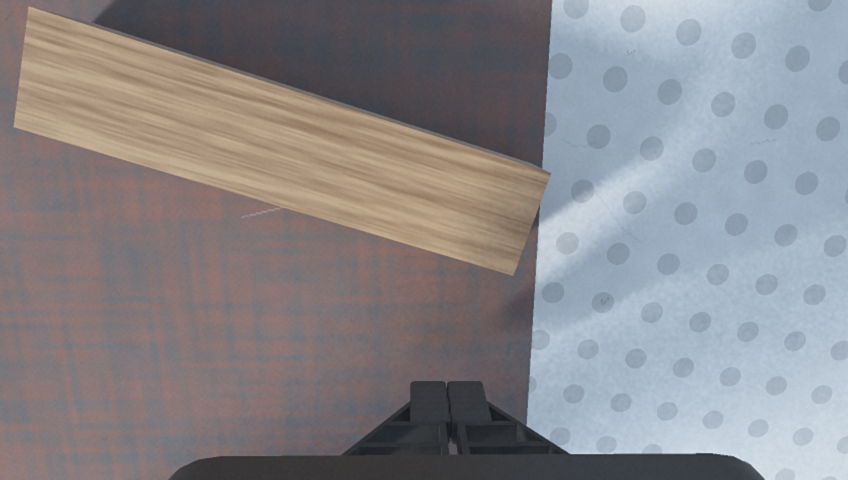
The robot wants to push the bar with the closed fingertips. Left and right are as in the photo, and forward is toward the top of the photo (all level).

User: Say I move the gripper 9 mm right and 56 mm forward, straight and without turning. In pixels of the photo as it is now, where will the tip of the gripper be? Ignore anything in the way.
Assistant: [481, 200]

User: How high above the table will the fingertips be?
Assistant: 15 mm

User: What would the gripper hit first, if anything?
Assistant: The bar

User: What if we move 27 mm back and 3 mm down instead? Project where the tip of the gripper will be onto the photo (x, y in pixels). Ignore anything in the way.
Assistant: [444, 464]

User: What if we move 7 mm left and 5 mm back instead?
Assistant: [423, 406]
